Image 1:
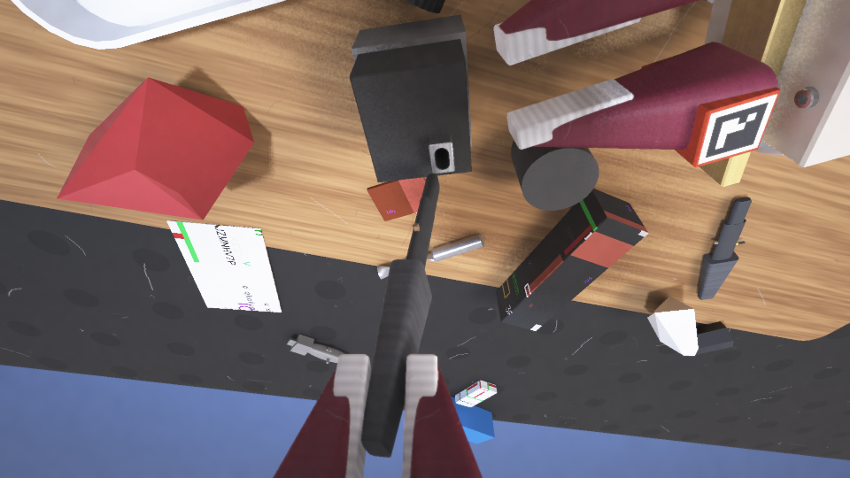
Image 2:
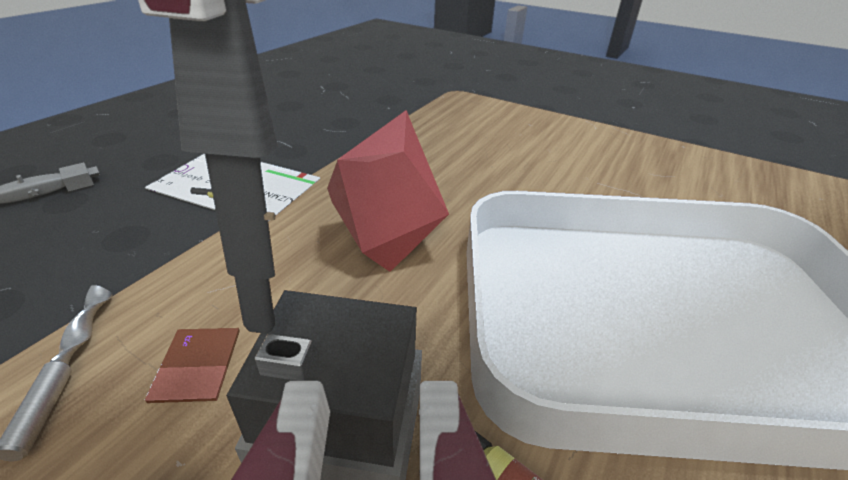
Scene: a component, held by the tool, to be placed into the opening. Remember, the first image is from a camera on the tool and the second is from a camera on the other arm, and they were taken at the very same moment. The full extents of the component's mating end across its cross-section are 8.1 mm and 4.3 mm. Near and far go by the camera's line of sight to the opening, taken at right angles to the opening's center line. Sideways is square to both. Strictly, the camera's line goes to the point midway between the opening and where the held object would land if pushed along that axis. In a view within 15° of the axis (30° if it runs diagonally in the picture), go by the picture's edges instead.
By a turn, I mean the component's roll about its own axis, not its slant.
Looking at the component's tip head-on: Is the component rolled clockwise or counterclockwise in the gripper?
clockwise
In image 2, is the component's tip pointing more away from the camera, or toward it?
away
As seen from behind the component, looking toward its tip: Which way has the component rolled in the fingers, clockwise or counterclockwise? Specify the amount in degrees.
counterclockwise, 10.3 degrees
